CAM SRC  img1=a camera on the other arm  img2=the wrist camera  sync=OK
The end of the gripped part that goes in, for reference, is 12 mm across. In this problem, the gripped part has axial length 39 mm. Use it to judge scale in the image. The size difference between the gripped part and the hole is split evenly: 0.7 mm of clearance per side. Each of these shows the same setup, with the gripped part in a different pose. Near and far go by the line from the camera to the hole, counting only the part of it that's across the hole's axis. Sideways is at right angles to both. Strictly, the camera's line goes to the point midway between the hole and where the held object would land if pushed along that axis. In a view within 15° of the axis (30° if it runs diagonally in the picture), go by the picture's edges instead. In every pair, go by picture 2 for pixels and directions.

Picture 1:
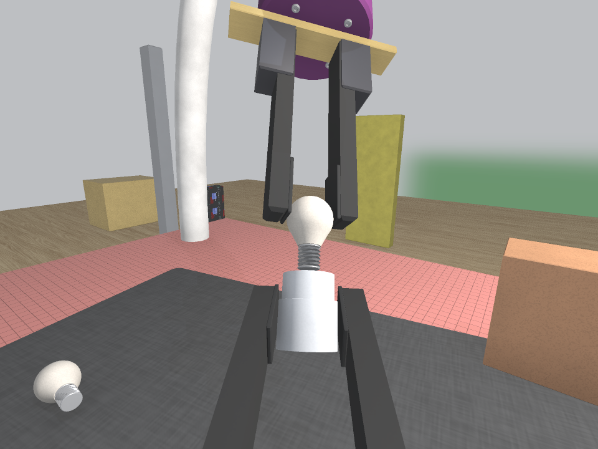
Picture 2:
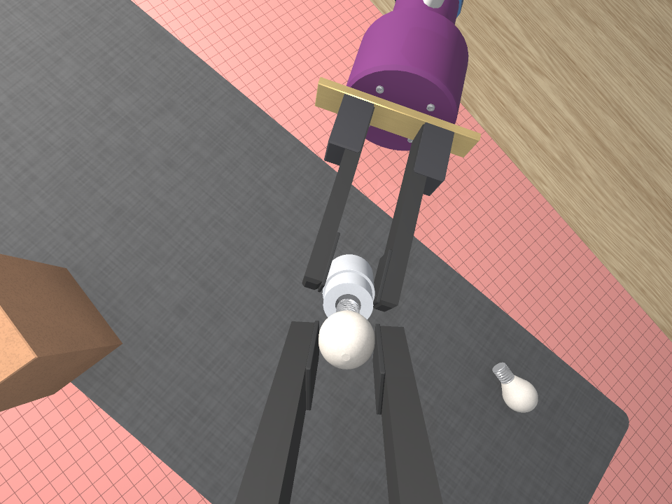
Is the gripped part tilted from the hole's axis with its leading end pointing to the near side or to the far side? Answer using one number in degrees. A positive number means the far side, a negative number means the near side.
0
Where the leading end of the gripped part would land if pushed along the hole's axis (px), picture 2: (348, 305)
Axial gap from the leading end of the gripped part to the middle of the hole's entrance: 2.9 mm

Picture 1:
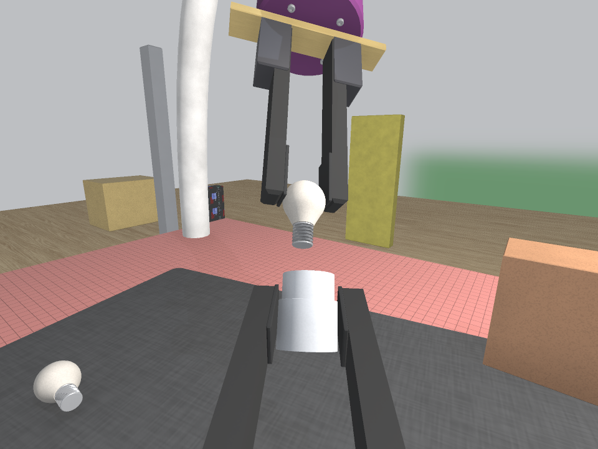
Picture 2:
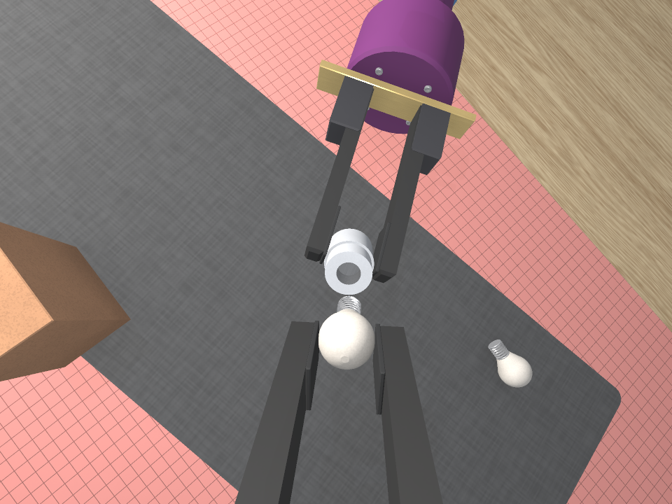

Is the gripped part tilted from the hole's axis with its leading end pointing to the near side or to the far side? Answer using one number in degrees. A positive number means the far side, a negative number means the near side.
-4
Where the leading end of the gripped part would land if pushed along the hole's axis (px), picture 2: (349, 289)
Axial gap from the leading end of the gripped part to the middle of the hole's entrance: 17.4 mm

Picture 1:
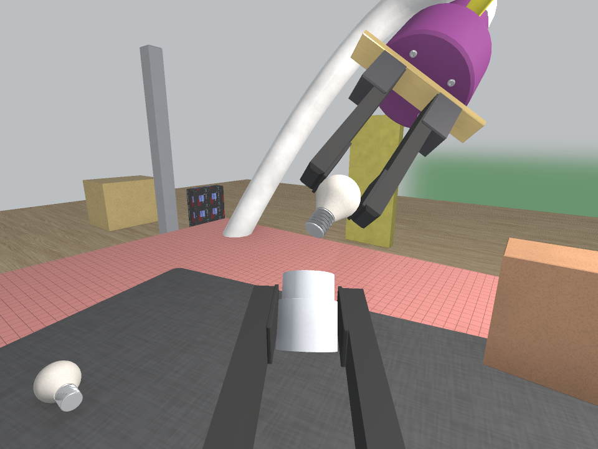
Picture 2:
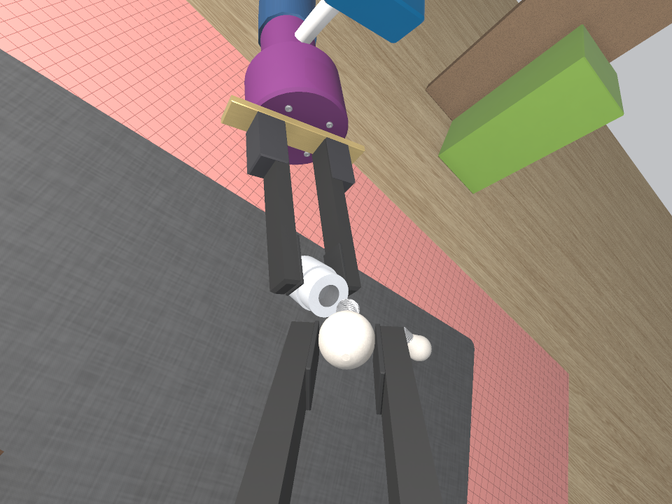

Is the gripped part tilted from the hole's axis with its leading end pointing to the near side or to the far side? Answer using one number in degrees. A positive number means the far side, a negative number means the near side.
23
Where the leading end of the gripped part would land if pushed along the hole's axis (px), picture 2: (326, 293)
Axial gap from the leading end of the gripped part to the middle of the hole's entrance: 22.8 mm
